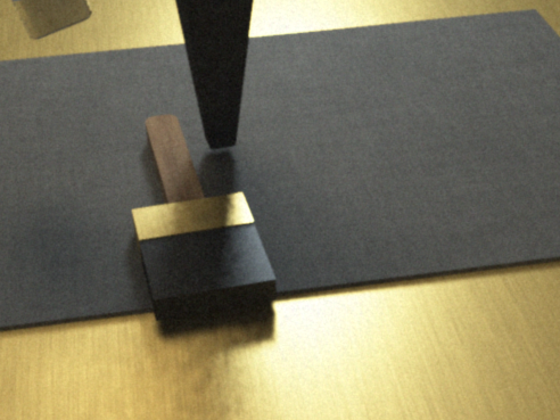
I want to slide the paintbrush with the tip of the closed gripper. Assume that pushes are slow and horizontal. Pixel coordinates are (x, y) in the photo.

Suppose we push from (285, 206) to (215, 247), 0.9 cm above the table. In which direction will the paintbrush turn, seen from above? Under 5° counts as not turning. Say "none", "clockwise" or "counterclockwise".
clockwise
